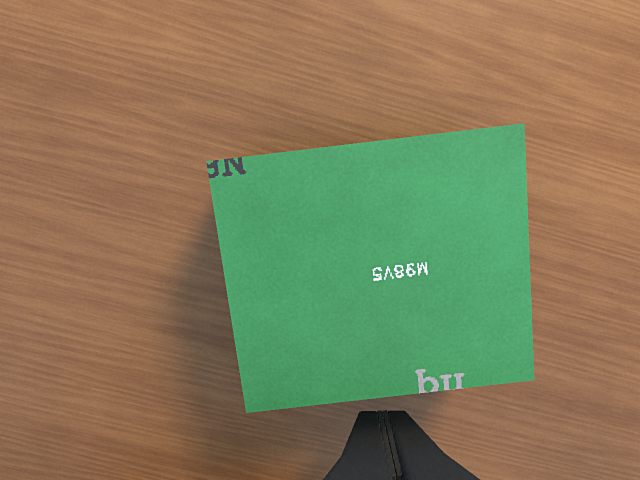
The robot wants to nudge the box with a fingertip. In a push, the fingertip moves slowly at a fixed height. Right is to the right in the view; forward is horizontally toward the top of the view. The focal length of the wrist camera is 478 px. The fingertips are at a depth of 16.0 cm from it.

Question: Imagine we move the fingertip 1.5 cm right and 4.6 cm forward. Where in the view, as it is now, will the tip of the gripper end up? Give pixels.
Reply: [433, 281]

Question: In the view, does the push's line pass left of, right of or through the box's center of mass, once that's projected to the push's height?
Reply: Right of it

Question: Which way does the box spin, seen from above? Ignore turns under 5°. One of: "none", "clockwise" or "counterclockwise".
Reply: counterclockwise
